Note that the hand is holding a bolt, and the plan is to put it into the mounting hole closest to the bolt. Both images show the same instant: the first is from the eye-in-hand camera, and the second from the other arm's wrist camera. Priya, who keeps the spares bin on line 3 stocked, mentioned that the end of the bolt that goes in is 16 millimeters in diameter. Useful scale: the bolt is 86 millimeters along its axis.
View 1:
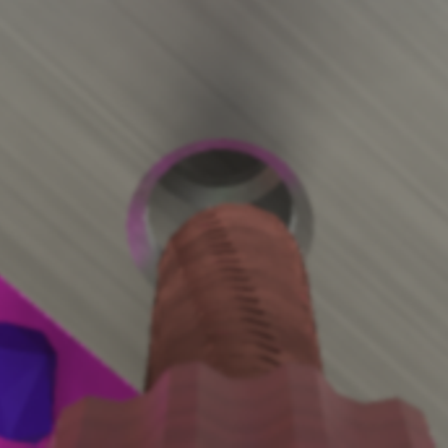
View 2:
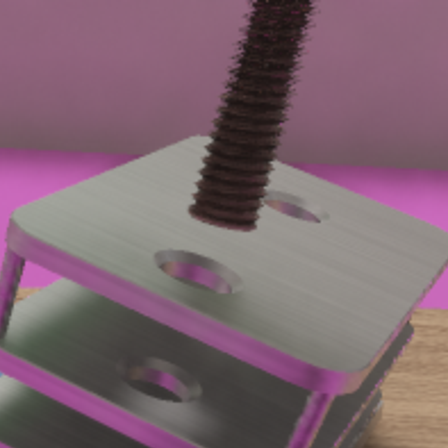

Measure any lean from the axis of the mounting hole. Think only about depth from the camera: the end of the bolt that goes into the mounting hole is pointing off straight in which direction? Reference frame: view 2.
Toward the camera

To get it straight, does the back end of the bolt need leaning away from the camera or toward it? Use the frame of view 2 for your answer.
Toward the camera

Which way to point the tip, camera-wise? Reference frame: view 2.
Away from the camera.

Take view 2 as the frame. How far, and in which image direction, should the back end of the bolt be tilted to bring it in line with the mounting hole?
5° to the right

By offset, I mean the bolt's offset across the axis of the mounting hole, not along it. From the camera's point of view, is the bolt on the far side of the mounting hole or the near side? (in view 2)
The far side

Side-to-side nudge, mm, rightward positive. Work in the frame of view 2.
-1.0 mm

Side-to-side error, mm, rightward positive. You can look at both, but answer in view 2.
1.0 mm
